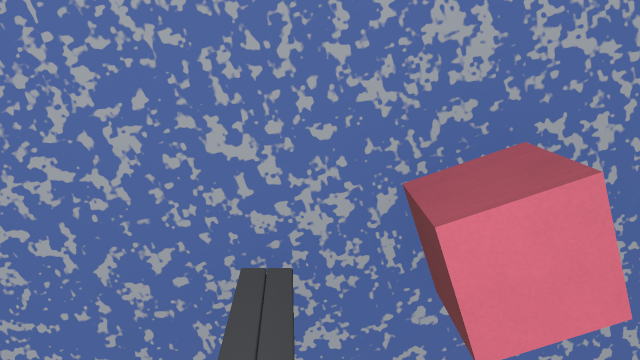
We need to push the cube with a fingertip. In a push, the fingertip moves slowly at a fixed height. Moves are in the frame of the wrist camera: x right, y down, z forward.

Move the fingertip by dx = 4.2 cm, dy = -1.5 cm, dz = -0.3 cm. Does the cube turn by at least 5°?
No
